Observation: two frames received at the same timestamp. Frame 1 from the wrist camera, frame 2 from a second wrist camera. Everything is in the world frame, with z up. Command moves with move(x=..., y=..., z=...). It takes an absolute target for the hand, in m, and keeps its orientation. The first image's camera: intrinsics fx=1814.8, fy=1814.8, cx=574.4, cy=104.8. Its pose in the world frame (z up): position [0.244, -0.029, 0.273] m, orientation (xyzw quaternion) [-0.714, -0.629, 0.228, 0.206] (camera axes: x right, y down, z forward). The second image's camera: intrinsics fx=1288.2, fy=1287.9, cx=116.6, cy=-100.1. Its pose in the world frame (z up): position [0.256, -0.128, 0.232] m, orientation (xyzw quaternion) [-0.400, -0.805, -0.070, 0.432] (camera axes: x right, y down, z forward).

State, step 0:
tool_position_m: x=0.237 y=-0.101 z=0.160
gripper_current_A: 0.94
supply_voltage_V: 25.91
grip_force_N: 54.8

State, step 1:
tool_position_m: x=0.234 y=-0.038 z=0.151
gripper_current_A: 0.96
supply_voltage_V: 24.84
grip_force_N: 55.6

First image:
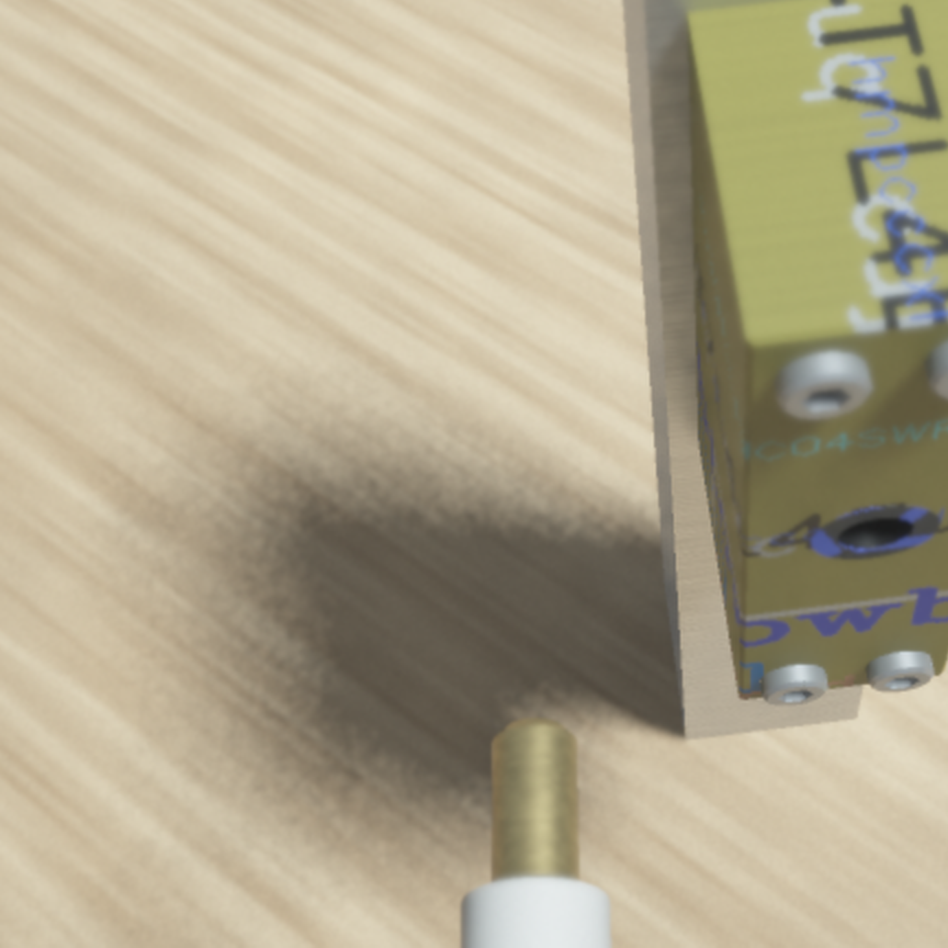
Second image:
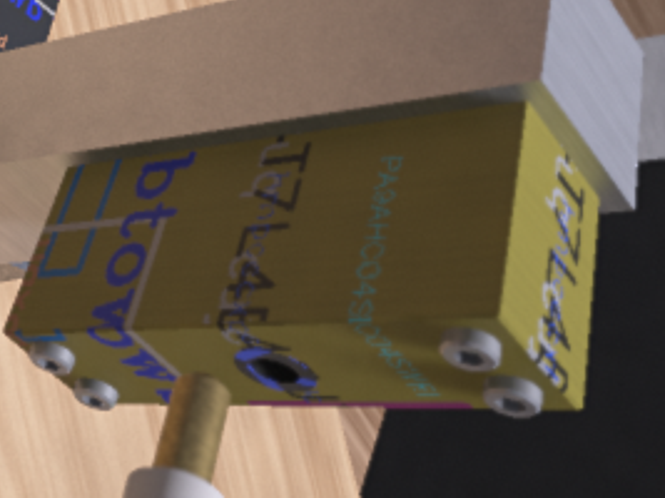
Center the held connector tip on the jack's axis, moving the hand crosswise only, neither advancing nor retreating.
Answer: move(x=0.234, y=-0.011, z=0.138)
